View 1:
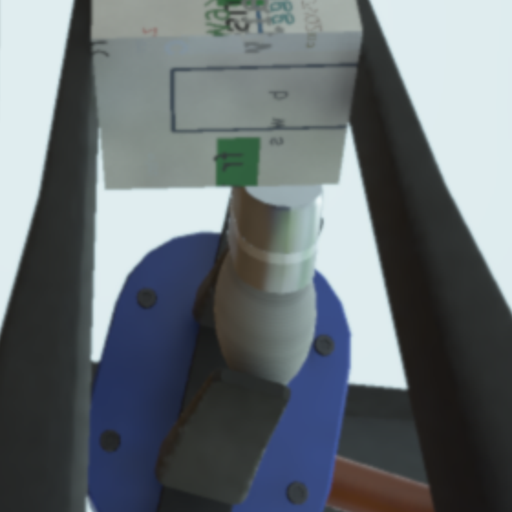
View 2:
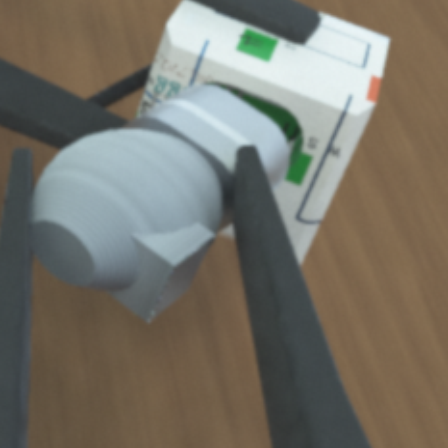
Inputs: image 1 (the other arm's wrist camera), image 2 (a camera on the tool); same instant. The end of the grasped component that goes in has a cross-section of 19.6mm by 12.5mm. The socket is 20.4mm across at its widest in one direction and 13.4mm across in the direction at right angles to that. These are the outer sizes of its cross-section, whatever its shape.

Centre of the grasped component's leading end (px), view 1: (278, 170)
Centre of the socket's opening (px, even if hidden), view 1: (244, 105)
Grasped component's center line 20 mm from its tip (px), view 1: (267, 274)
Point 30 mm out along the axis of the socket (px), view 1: (237, 228)
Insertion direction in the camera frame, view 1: [-0.04, -0.71, -0.70]
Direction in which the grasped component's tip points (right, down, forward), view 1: [0.02, -0.89, -0.45]
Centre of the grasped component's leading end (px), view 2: (231, 137)
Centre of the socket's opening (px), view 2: (238, 130)
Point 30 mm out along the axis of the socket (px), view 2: (198, 221)
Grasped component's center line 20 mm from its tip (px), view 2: (157, 187)
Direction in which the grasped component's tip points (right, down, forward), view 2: [0.59, -0.38, 0.72]
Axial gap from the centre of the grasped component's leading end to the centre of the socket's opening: 15 mm
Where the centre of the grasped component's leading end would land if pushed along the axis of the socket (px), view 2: (249, 97)
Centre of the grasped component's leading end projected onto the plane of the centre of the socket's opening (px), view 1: (284, 106)
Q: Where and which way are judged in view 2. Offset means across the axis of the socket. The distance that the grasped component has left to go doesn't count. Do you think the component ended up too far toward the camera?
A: Yes
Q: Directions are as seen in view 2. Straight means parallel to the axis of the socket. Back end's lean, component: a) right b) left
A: b
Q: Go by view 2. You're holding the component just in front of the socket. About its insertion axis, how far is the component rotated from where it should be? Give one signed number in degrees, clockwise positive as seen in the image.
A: +4°
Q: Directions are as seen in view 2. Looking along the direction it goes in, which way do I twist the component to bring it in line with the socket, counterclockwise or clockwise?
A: Twist it 4° counterclockwise.
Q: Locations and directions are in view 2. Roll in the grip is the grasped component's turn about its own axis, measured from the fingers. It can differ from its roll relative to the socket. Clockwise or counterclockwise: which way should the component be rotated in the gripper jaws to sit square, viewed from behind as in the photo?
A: Counterclockwise
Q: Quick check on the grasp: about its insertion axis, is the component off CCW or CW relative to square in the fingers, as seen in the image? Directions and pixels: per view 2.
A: CW
